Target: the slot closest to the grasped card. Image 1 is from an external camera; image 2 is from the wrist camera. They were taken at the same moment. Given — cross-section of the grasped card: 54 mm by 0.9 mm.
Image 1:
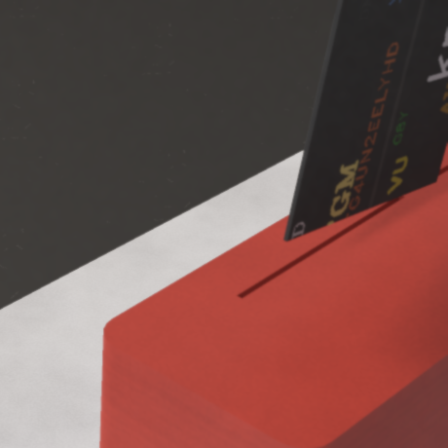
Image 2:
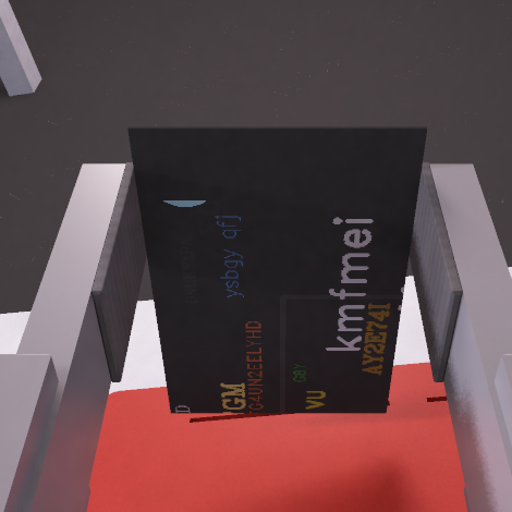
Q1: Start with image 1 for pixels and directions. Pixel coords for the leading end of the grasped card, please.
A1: [364, 210]

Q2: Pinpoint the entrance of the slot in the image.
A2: [325, 243]

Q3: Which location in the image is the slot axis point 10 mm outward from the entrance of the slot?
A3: [330, 200]

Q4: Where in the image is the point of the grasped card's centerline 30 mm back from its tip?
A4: [402, 61]

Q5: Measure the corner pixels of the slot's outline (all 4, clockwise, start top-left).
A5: [239, 293], [397, 196], [402, 198], [245, 296]

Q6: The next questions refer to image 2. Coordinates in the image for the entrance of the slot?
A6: [288, 412]

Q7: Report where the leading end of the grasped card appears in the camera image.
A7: [278, 412]

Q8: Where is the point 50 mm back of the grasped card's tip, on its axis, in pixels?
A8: [278, 269]

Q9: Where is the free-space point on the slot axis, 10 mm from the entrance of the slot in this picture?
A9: [281, 389]

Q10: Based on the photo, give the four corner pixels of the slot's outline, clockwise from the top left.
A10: [193, 418], [385, 401], [386, 405], [192, 422]

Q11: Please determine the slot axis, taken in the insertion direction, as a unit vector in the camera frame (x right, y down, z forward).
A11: [0.18, 0.78, 0.60]

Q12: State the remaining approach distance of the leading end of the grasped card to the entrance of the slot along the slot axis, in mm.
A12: 11.4 mm

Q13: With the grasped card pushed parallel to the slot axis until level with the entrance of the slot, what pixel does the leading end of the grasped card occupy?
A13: [286, 438]

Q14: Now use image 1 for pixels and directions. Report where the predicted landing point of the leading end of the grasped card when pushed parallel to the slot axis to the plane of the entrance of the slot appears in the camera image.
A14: [357, 259]

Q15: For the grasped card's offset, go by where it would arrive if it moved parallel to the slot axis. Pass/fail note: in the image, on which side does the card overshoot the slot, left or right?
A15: Right

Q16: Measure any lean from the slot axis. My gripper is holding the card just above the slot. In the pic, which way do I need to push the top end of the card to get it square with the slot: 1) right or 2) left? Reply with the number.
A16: 2

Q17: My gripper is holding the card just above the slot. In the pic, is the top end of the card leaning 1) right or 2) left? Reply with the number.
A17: 1

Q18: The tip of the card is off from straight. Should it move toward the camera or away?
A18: away

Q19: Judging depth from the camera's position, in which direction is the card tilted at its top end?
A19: Away from the camera's position

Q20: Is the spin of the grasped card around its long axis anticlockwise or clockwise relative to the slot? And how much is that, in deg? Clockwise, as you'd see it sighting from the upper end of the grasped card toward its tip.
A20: Anticlockwise, 1°

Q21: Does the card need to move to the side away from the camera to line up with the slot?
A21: Yes

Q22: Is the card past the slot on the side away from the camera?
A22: No
